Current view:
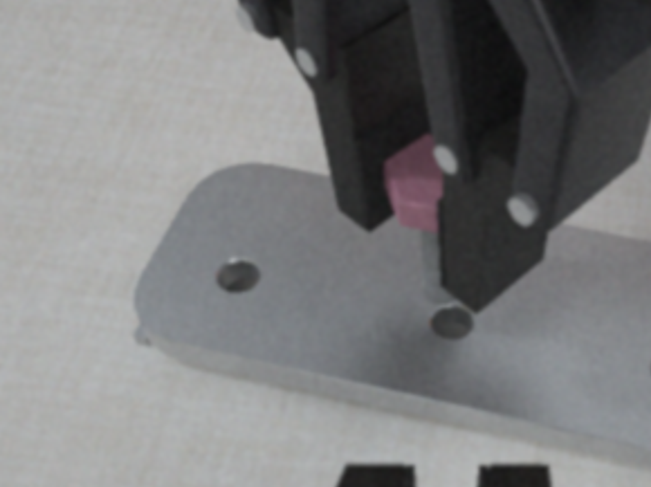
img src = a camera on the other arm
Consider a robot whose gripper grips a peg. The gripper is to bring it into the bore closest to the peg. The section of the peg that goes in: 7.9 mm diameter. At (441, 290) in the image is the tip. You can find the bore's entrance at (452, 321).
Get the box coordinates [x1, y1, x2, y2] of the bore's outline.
[430, 304, 473, 338]
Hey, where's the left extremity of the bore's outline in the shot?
(430, 322)
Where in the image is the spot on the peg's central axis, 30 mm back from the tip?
(441, 182)
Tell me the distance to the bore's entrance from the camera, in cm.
21.1 cm
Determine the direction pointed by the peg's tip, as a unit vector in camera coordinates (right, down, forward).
[-0.08, 0.57, 0.82]
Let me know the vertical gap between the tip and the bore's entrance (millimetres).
7.5 mm
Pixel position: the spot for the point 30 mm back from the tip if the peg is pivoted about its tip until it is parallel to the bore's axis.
(437, 186)
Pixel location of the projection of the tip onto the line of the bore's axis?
(451, 299)
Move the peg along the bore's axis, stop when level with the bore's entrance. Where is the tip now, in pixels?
(442, 313)
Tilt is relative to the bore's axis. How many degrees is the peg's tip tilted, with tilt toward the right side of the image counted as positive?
-2°
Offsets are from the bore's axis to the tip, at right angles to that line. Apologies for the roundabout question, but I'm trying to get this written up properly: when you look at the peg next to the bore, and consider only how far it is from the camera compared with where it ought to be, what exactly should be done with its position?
Move it closer to the camera
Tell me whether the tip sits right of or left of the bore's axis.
Left
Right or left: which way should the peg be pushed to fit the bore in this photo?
It should be pushed to the right.
